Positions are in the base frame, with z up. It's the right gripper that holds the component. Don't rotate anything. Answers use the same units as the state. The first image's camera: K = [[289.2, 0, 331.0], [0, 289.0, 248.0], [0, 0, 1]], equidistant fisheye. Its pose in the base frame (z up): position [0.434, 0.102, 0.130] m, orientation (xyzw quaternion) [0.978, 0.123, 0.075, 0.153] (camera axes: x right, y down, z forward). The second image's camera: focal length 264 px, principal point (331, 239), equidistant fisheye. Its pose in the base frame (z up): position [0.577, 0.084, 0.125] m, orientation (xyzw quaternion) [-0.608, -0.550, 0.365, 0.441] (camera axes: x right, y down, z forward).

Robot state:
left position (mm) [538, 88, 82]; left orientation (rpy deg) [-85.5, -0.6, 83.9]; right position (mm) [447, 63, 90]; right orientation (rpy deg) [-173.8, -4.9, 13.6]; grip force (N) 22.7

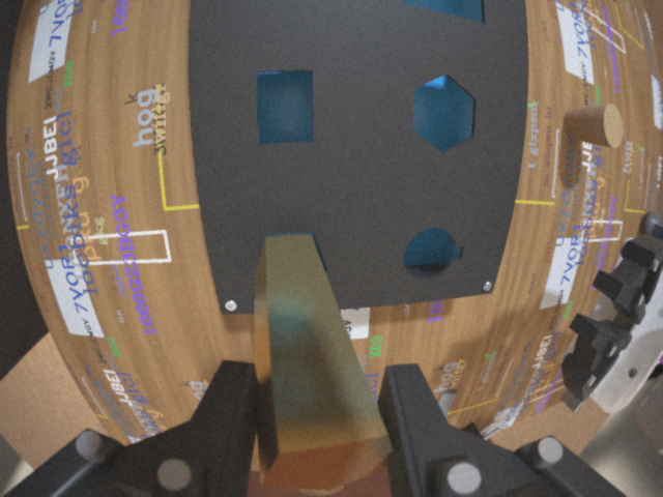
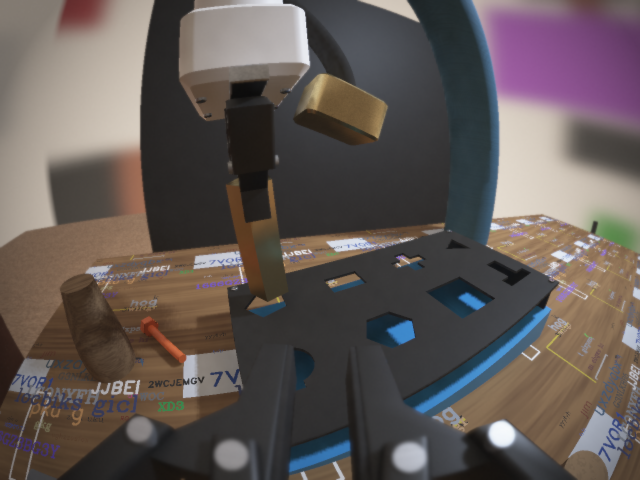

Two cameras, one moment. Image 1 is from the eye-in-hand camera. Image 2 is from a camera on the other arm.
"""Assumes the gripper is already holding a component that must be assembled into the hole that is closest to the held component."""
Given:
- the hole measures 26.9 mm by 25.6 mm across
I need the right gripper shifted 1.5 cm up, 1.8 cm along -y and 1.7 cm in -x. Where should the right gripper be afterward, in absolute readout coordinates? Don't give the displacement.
[430, 45, 105]
